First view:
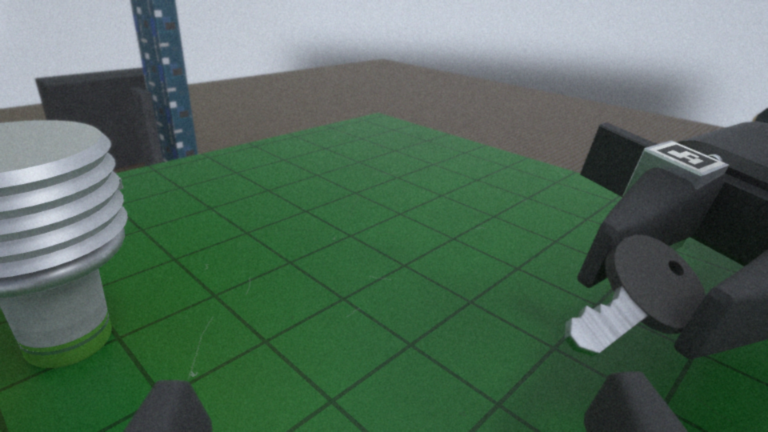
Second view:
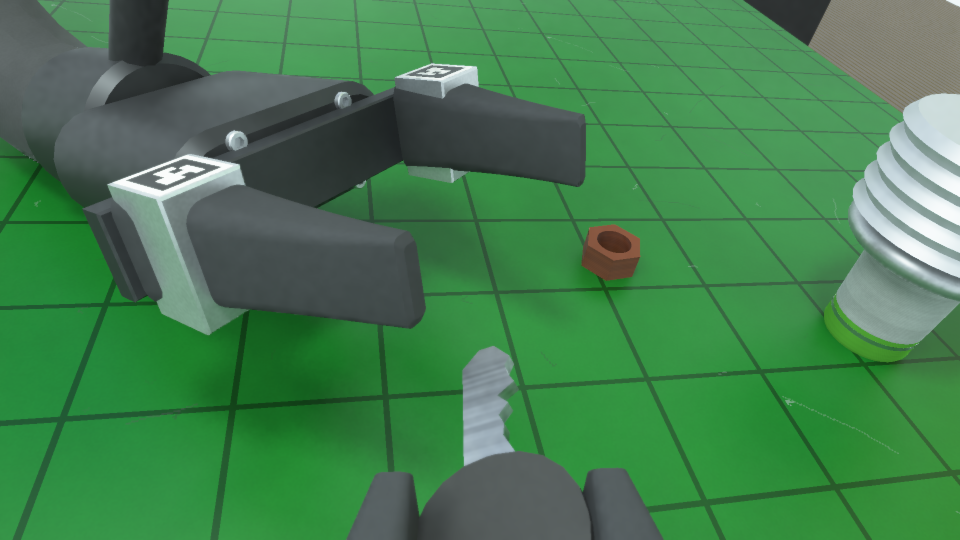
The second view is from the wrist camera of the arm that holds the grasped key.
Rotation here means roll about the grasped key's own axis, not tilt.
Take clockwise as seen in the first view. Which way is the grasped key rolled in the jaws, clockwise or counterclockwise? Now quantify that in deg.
clockwise, 23°

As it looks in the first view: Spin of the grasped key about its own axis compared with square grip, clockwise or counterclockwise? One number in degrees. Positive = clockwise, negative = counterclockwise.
23

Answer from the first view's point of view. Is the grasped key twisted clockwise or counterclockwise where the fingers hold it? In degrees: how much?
clockwise, 23°
